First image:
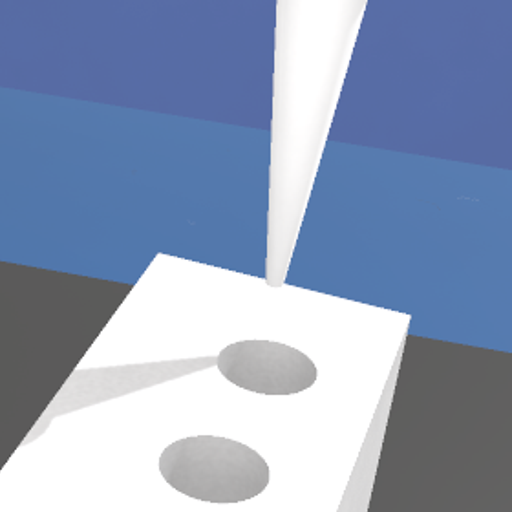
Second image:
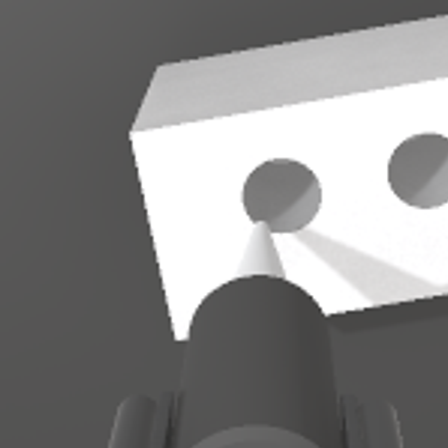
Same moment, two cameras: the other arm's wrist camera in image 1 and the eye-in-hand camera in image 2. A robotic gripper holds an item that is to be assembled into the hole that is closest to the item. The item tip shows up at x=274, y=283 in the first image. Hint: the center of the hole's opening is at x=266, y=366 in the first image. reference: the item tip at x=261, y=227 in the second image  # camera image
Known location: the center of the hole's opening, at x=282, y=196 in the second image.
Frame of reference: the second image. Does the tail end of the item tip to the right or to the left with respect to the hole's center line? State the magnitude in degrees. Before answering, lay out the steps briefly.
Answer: Tip at x=261, y=227
50 mm back along its center line: x=258, y=362
If it were straight, that would be at x=258, y=362
The difference has a component of 0.0 px to the right
At about 8.5 px/mm, that's 0.0 / 8.5 = 0.0 mm
Its tail end leans asin(0.0 / 50) = 0° that way
Answer: 0°
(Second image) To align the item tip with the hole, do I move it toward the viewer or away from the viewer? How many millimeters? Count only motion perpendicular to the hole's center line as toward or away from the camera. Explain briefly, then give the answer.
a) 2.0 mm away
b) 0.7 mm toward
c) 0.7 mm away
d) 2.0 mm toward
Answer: The second image: tip at x=261, y=227, hole at x=282, y=196
The first image: tip at x=274, y=283, hole at x=266, y=366
Let g be the gap along the axis, d the offset away from the second image's camera, and s the offset to the right in the second image
s ≈ -3.3 mm
In the second image it looks 4.8 mm out along the axis: 0.3 g + 0.95 d + 0.02 s = 4.8
In the first image it looks 10.5 mm out along the axis: 0.85 g + 0.18 d - 0.5 s = 10.5
Solving: g = 10.0 mm, d = 2.0 mm
Answer: d
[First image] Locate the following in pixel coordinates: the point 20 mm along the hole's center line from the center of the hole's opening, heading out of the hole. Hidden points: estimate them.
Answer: x=290, y=227
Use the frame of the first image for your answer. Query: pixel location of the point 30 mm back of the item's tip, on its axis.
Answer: x=311, y=58
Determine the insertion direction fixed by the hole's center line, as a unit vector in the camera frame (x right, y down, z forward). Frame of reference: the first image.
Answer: [-0.09, 0.84, 0.53]
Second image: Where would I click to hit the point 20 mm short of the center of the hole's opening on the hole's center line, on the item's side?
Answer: x=283, y=236
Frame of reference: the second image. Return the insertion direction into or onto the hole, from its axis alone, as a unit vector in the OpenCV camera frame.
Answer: [-0.04, -0.29, 0.96]
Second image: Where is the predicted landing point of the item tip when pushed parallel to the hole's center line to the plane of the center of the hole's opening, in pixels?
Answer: x=261, y=208
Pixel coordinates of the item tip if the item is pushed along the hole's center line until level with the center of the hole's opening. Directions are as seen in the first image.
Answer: x=263, y=350
